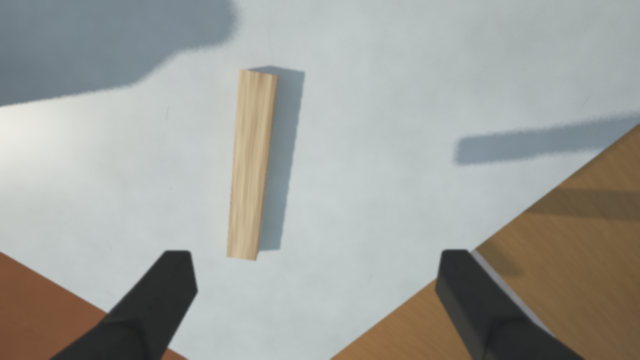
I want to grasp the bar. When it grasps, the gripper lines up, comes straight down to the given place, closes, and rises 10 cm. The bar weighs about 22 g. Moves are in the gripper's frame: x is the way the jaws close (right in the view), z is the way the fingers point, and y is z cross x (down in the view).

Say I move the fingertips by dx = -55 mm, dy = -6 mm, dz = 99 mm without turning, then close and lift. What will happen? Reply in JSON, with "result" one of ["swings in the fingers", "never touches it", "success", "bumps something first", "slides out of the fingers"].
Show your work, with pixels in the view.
Open fingertips: [171, 169] and [298, 169]
Their height above the table: 8 mm
Way in: clear.
The fingers overlap it by 5 mm from their tips.
Width at the pads: 22 mm
Once gripped, the pads press on it head-on.
Weight: about 22 g
Center of mass: [250, 173], 4 mm horizontally from the middle of where it's gripped
The pads can hold that.
Answer: {"result": "success"}
